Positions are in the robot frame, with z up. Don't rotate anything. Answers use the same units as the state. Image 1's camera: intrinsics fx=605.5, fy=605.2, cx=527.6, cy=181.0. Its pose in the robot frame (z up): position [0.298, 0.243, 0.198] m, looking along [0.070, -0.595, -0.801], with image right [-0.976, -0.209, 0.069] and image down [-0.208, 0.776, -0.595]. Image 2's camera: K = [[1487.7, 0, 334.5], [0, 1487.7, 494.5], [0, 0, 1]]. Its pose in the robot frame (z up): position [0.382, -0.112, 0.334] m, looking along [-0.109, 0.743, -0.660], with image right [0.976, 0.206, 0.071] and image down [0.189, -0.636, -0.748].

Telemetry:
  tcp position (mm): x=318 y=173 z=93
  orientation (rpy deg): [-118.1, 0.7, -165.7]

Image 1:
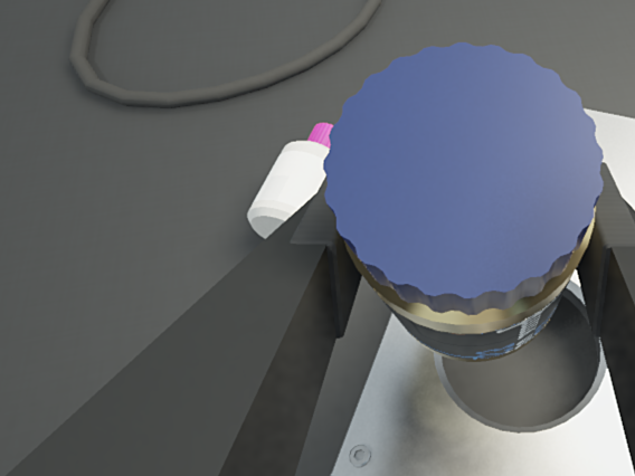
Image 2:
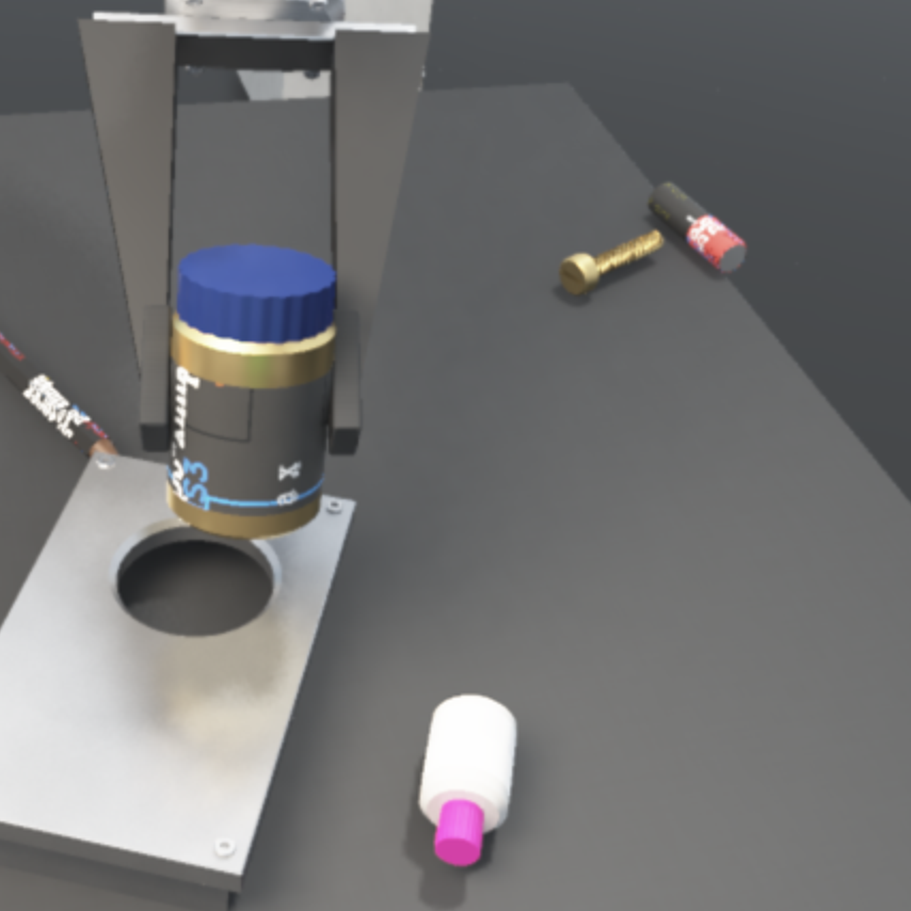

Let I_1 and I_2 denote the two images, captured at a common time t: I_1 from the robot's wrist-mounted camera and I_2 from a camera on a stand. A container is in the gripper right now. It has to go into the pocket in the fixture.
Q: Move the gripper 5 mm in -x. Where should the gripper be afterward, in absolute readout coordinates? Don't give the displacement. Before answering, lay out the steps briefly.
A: Now at x=318 y=173 z=93
Move by x=-5 y=0 z=0
x: 318 - 5 = 313
y: 173 + 0 = 173
z: 93 + 0 = 93
So: x=313 y=173 z=93

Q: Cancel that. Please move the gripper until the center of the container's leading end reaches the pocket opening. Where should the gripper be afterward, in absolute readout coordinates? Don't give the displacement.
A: x=305 y=174 z=63
